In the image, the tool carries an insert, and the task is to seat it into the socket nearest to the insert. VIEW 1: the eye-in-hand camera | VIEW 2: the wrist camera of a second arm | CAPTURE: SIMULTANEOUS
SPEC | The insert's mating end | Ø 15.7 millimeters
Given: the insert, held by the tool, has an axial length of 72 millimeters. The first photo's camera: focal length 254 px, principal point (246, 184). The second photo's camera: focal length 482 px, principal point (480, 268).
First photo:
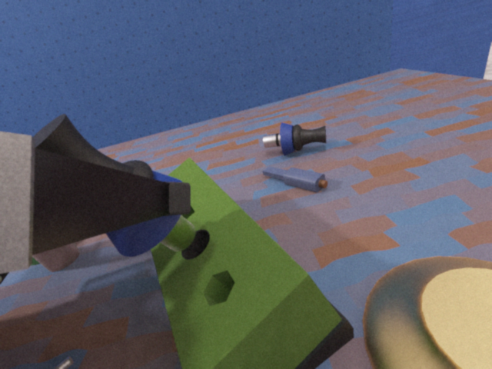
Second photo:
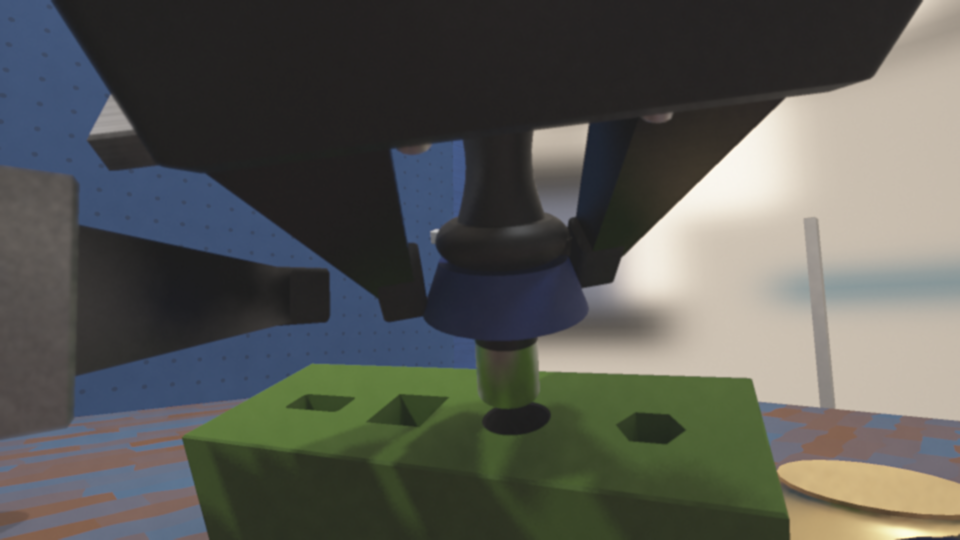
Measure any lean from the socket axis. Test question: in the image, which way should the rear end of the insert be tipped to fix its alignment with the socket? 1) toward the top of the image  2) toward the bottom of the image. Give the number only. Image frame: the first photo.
1
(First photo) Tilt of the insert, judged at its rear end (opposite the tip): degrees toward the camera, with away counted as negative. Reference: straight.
6°
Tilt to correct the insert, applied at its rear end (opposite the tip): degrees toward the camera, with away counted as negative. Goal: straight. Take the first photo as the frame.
-6°
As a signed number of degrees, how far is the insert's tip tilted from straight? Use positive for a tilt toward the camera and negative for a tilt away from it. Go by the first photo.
-6°
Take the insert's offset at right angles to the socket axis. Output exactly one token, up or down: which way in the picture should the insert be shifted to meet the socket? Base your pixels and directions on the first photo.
up
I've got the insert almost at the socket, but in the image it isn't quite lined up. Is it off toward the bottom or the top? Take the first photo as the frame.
bottom
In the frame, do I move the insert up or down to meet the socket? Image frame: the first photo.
up
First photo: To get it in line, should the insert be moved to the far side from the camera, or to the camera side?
To the camera side, 0.8 mm.
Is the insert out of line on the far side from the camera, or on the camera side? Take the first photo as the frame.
On the far side from the camera, 0.8 mm.
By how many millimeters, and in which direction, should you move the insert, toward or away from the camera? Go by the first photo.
0.8 mm toward the camera
